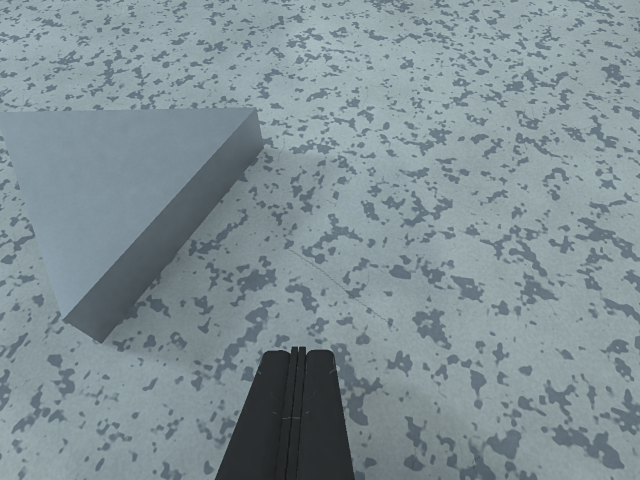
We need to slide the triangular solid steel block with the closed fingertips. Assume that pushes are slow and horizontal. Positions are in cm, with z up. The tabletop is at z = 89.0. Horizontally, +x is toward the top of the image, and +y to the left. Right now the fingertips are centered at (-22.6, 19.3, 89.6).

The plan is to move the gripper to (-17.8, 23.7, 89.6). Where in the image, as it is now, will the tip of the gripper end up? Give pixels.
(147, 198)

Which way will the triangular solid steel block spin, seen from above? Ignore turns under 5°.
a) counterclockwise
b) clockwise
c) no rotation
c
